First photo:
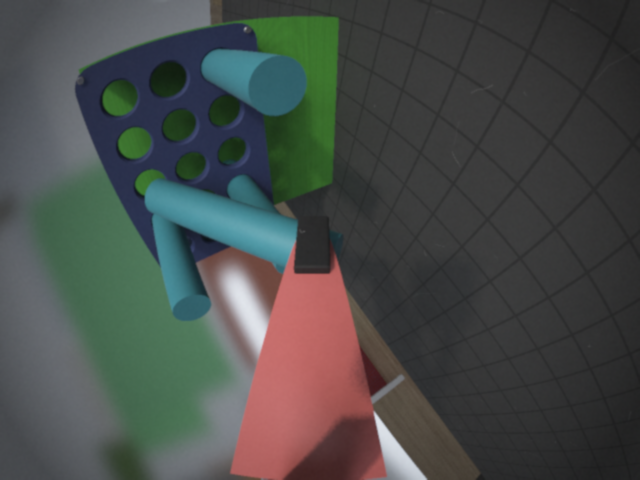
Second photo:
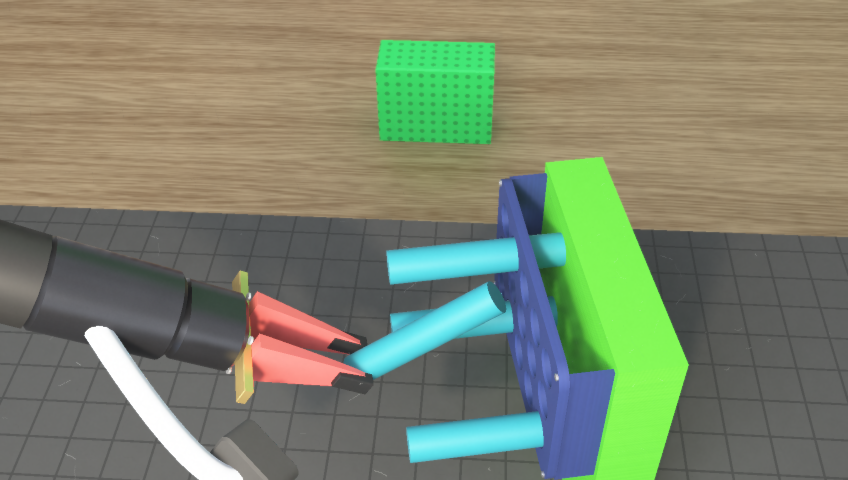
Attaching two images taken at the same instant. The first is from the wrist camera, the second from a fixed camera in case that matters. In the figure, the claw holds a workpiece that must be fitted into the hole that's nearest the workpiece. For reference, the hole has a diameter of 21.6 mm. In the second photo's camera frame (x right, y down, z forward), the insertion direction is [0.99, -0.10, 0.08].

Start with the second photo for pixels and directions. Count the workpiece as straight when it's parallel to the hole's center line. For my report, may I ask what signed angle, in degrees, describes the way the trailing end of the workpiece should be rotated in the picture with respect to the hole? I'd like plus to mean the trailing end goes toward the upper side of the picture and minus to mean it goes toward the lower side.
+20°
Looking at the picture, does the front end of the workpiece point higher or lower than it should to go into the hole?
higher
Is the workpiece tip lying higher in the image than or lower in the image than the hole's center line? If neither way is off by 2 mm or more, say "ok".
lower
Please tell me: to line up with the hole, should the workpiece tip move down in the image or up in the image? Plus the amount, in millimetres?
up, 2.7 mm
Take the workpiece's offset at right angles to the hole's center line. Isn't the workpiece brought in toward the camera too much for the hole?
No
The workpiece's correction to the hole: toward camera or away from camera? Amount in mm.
Toward camera, 3.2 mm.
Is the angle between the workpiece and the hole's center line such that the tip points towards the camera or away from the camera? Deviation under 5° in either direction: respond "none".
towards
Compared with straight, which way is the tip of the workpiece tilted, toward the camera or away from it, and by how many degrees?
Toward the camera, 28°
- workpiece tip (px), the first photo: [158, 196]
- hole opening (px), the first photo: [150, 185]
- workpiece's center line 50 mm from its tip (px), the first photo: [220, 218]
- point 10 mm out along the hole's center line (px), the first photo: [151, 193]
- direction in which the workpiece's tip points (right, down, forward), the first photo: [-0.92, -0.31, 0.23]
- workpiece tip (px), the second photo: [496, 296]
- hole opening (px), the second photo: [524, 289]
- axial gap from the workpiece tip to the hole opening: 16.7 mm
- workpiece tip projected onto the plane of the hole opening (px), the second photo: [523, 293]
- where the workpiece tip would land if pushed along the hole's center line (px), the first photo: [156, 183]
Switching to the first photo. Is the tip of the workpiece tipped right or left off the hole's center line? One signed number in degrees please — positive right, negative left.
-34
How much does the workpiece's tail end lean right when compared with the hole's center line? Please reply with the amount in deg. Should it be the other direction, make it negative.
34
